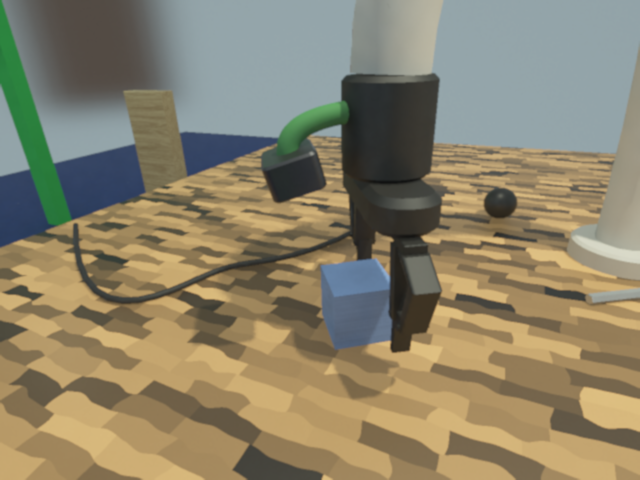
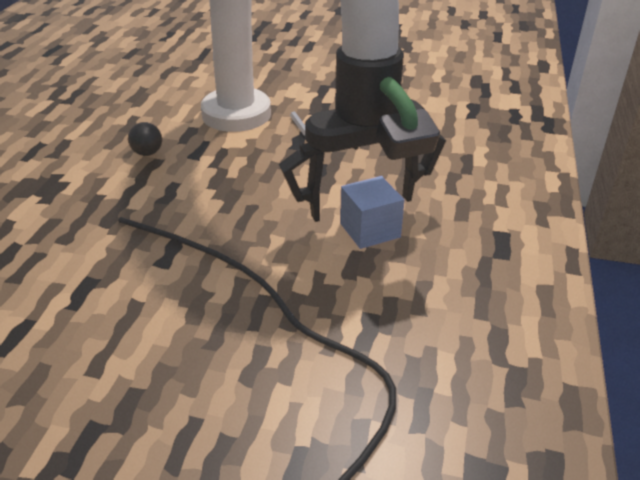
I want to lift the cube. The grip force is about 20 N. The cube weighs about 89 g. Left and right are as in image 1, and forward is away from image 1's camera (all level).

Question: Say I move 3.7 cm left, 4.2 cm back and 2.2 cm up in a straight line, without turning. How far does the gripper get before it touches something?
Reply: About 4.5 cm
